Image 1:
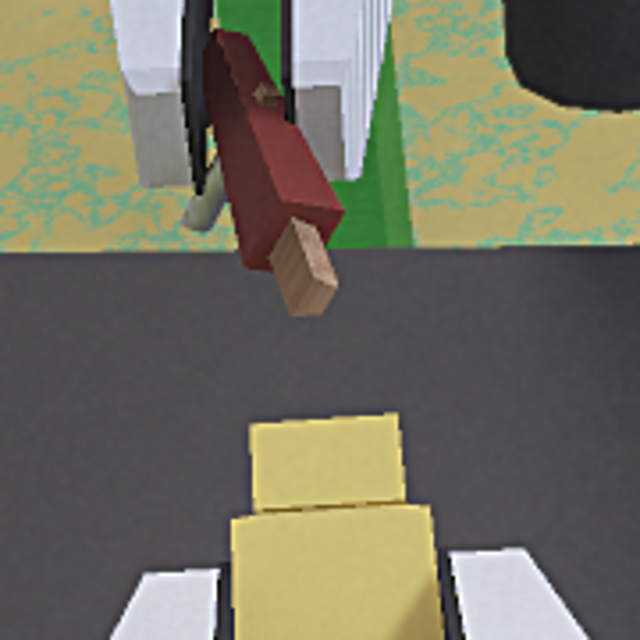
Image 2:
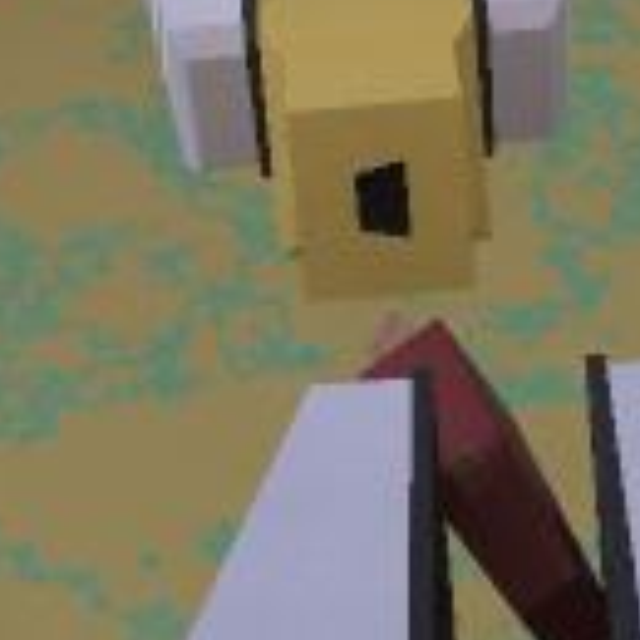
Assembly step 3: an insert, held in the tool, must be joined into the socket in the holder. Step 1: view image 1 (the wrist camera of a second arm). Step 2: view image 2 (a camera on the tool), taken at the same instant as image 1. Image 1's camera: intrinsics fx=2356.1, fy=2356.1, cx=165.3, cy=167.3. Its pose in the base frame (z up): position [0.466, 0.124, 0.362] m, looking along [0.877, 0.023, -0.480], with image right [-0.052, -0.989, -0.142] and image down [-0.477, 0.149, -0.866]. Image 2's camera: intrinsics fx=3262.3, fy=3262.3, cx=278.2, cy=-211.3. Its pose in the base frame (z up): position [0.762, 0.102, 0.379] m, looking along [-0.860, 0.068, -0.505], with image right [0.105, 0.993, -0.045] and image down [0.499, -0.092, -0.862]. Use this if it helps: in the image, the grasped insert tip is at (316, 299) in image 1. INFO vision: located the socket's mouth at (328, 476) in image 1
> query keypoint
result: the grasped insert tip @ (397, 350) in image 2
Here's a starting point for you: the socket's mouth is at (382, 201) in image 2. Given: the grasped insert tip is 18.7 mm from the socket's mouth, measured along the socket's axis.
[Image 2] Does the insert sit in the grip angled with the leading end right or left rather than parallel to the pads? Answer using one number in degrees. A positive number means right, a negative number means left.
-15

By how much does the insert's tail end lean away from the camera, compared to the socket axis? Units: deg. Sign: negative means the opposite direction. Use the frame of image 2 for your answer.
-2

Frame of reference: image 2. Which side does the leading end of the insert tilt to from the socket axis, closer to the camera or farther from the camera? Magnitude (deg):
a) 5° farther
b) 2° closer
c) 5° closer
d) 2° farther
d

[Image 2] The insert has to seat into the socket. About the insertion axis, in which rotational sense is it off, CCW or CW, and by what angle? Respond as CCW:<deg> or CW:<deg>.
CCW:29

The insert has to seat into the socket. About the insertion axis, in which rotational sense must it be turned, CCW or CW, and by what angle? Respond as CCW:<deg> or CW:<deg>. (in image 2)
CW:29

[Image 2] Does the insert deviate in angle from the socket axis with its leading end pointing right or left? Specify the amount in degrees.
12° left

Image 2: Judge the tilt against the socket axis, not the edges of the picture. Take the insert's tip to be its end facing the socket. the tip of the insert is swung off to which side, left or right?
left
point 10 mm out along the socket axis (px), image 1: (321, 376)
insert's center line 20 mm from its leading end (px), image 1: (254, 134)
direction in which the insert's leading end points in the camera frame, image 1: [0.22, 0.66, -0.72]
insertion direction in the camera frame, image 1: [0.00, 0.67, -0.74]
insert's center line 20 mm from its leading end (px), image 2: (501, 514)
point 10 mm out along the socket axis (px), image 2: (390, 274)
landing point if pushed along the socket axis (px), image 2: (382, 207)
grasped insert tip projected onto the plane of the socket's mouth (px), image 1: (329, 480)

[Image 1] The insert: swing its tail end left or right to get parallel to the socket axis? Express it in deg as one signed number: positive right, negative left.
12

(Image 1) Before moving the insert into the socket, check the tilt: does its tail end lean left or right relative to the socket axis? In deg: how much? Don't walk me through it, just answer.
12° left
